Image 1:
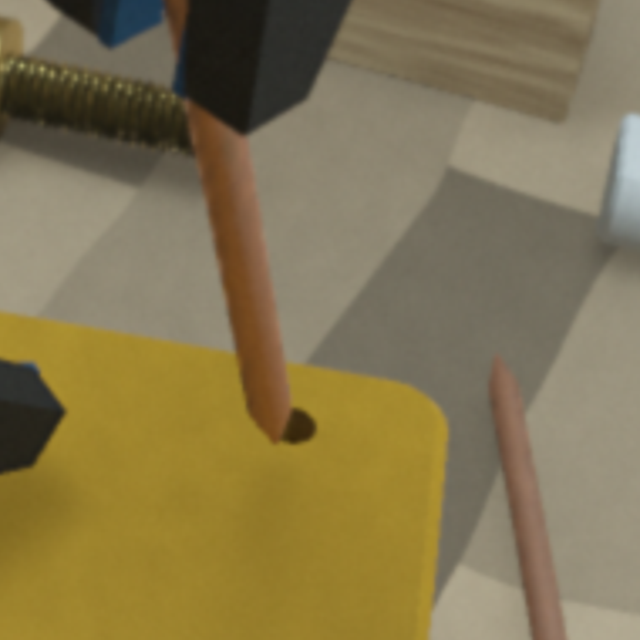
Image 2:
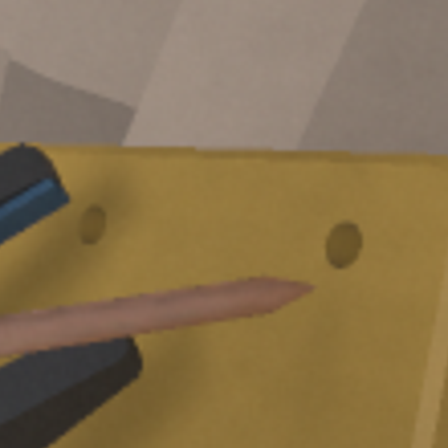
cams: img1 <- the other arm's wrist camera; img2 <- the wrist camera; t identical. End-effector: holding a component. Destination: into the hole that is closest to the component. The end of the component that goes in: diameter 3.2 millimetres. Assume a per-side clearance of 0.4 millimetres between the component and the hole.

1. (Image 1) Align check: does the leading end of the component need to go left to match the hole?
No
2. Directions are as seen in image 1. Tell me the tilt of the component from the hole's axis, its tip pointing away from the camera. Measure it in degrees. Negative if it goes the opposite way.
+16
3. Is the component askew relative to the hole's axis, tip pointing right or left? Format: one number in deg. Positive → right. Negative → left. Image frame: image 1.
+11
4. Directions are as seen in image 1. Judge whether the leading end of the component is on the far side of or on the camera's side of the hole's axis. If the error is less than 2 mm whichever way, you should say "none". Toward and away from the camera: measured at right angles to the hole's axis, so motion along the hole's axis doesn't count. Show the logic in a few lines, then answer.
Image 1: tip at (275, 442), hole at (290, 425)
Image 2: tip at (313, 287), hole at (343, 244)
Let g be the gap along the axis, d the offset away from image 1's camera, and s the offset to the right in image 1
s ≈ -0.8 mm
In image 1 it looks -1.4 mm out along the axis: 0.73 g + 0.68 d = -1.4
In image 2 it looks 4.0 mm across the axis (down is positive): -0.99 d - 0.11 s = 4.0
Solving: g = 1.8 mm, d = -4.0 mm
So: Camera's side
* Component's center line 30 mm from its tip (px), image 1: (226, 175)
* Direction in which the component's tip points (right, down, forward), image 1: [0.19, 0.52, 0.83]
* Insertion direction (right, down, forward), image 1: [-0.05, 0.71, 0.70]
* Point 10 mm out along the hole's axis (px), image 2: (263, 225)
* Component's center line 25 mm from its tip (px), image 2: (55, 327)
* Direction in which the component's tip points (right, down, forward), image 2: [0.90, -0.17, 0.40]
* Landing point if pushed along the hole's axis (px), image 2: (327, 290)
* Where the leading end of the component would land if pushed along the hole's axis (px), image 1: (272, 459)
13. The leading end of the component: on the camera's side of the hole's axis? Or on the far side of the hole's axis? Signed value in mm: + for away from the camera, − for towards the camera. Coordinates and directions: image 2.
+0.5
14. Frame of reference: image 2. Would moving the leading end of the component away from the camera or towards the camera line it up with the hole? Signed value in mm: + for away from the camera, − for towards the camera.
-0.5
